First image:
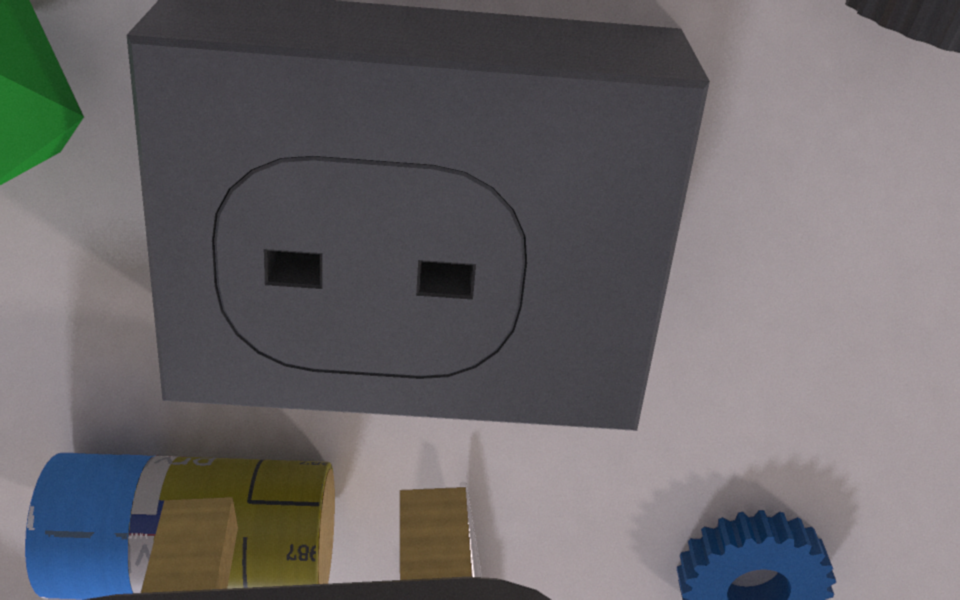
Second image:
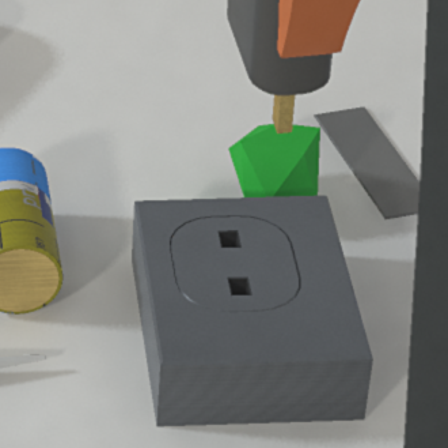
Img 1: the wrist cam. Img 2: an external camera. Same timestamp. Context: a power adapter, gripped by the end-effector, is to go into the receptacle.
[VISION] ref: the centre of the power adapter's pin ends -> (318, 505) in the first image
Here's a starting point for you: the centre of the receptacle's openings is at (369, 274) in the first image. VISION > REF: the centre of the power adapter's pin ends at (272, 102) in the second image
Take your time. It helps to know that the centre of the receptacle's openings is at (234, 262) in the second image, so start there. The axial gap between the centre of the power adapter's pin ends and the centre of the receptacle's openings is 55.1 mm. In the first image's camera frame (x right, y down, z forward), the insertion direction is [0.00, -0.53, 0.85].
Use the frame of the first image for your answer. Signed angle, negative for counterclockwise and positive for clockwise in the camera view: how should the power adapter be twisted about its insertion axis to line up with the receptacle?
5°

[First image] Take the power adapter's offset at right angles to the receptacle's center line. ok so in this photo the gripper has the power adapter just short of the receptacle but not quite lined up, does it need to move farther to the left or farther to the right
farther to the right

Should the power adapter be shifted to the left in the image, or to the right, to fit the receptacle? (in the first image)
It should be shifted to the right.

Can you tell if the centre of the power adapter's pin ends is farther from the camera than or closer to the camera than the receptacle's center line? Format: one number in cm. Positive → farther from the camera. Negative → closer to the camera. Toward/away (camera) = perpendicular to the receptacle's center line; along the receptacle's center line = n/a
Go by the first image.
-0.67

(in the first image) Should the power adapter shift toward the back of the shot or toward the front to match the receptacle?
Toward the back

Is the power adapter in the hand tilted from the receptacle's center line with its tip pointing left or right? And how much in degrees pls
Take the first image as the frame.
Left, 4°

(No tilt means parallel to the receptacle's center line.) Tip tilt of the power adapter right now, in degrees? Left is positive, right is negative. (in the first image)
+4°

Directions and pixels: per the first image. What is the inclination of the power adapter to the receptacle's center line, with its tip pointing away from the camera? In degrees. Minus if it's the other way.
-1
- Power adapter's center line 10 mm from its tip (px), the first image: (311, 586)
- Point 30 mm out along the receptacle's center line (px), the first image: (347, 401)
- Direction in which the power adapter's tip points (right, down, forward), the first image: [-0.07, -0.55, 0.83]
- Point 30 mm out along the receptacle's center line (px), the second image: (241, 178)
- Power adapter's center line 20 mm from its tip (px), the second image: (277, 42)
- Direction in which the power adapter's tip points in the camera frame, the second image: [0.02, 0.74, 0.67]
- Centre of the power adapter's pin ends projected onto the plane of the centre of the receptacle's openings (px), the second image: (257, 261)
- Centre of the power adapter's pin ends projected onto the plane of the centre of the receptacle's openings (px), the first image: (369, 232)

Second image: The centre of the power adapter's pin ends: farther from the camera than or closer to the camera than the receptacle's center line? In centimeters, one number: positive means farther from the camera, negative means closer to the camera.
0.16

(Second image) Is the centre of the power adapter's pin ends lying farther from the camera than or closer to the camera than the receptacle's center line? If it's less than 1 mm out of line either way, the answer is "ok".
Farther

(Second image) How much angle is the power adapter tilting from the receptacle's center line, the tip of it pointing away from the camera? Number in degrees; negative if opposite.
4
